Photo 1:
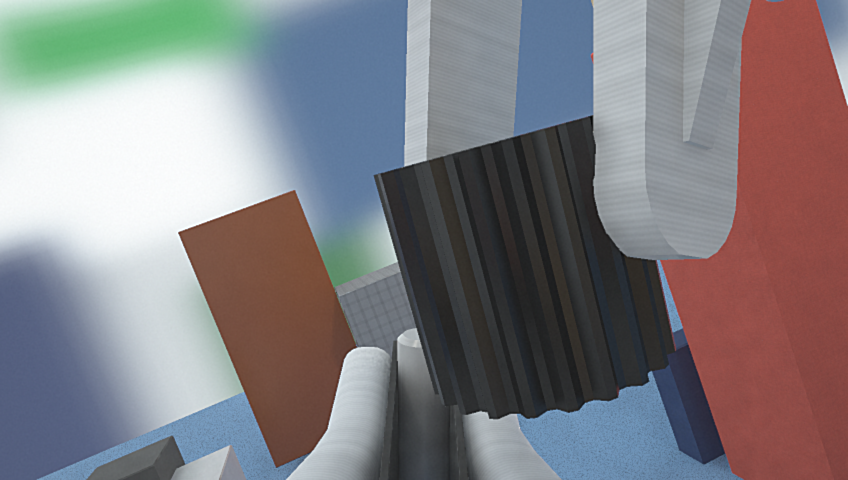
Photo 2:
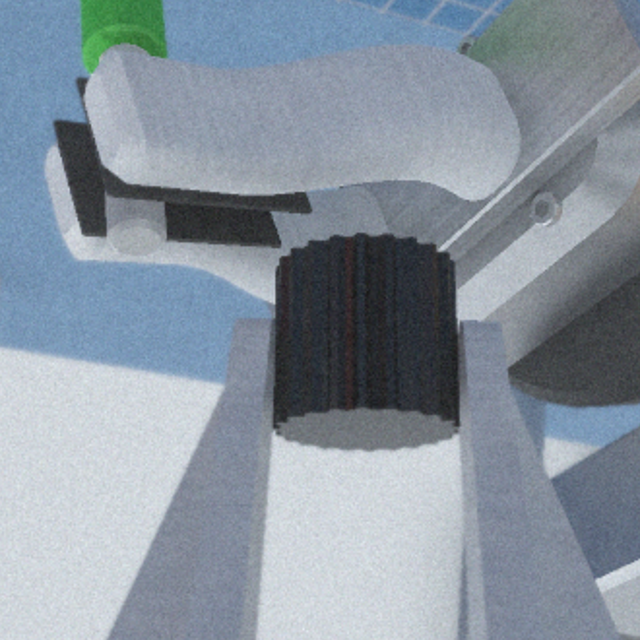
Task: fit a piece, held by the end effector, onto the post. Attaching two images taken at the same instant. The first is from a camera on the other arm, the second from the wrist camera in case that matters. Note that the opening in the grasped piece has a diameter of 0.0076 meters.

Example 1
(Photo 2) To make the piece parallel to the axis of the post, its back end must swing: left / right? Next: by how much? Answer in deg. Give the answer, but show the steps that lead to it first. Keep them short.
Leading end at (365, 269)
20 mm back along its center line: (366, 426)
If it were straight, that would be at (393, 412)
The difference has a component of 25.7 px left
At about 8.59 px/mm, that's 25.7 / 8.59 = 3.0 mm
Its back end leans asin(3.0 / 20) = 9° that way, so its leading end points right
Answer: right, 9°
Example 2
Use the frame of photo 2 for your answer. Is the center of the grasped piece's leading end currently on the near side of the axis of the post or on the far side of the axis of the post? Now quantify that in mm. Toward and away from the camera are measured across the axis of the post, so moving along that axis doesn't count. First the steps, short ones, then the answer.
Photo 2: leading end at (365, 269), post at (137, 242)
Photo 1: leading end at (548, 359), post at (423, 333)
Let g be the gap along the axis, d the offset away from photo 2's camera, and s the offset to the right in photo 2
s ≈ 27.3 mm
In photo 2 it looks 4.8 mm out along the axis: 0.8 g + 0.6 d - 0.08 s = 4.8
In photo 1 it looks -2.3 mm out along the axis: 0.95 g - 0.17 d - 0.25 s = -2.3
Solving: g = 5.5 mm, d = 4.3 mm
Answer: far side, 4.3 mm
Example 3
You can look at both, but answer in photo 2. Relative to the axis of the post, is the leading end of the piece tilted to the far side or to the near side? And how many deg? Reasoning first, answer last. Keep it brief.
If it were straight, the piece would be seen about 56° from end-on
It's seen about 68° from end-on
Its back end leans 68 - 56 = 12° to the far side, so its leading end points to the near side
Answer: near side, 12°
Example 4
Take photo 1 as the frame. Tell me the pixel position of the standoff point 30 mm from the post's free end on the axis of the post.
(423, 111)
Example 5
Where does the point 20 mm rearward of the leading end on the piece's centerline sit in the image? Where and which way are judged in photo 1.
(496, 149)
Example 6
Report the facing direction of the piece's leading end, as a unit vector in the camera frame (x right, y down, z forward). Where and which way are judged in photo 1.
[0.26, 0.96, 0.13]
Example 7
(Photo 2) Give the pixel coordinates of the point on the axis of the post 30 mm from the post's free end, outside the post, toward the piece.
(152, 465)
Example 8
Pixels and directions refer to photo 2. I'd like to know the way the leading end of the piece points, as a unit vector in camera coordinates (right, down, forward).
[0.01, -0.95, 0.31]
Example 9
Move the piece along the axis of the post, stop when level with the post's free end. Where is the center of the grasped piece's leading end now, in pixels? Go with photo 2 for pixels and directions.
(357, 234)
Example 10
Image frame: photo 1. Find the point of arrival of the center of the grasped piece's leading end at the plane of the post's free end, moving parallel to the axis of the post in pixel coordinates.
(546, 414)
